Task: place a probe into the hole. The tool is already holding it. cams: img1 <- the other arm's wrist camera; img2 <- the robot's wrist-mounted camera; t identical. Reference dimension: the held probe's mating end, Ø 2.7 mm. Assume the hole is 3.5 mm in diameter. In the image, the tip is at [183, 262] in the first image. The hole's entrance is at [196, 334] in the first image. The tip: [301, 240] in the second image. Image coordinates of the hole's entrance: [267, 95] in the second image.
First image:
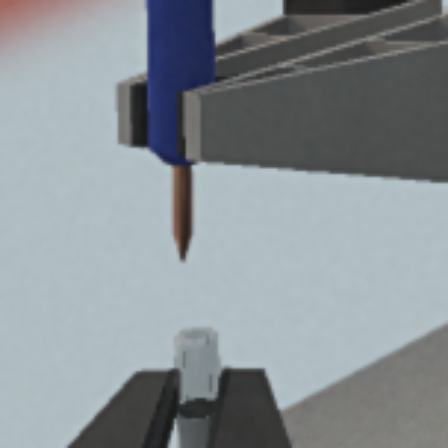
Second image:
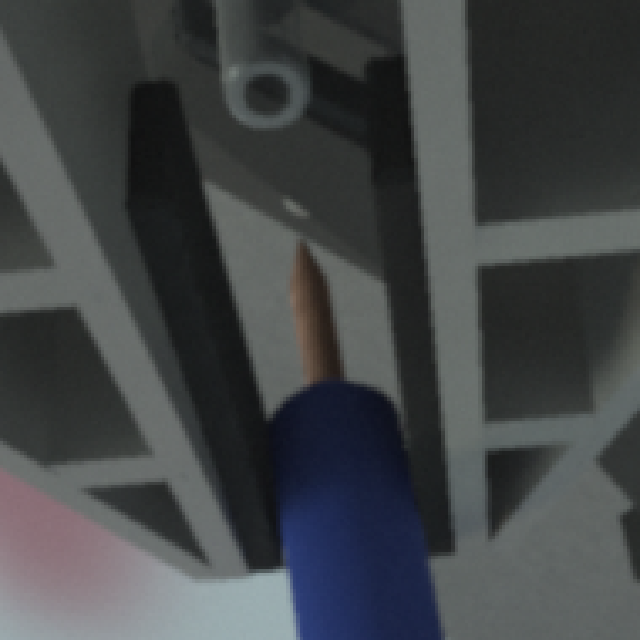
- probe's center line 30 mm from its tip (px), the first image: [181, 46]
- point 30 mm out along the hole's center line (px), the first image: [189, 125]
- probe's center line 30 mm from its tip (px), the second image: [365, 607]
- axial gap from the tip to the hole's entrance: 11.4 mm
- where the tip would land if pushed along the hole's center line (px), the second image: [287, 122]
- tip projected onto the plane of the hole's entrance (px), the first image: [185, 341]
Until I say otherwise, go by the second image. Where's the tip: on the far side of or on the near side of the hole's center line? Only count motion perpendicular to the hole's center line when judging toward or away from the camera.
far side
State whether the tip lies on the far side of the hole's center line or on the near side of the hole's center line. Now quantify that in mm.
far side, 2.3 mm
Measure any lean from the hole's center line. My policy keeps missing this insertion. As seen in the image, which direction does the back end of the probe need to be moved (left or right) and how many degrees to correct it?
Left, 2.5 degrees
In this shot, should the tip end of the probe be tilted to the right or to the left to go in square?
It should be tilted to the right.
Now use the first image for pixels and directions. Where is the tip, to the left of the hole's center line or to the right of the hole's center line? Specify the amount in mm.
left, 1.5 mm
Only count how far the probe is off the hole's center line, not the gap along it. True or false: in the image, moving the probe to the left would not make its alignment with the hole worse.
False
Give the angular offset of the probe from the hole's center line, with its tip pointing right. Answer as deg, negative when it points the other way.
-1.3
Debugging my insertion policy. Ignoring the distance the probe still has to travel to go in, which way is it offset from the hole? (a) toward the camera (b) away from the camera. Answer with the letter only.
a
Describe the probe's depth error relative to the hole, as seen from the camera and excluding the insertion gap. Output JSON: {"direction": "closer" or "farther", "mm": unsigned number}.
{"direction": "closer", "mm": 2.1}
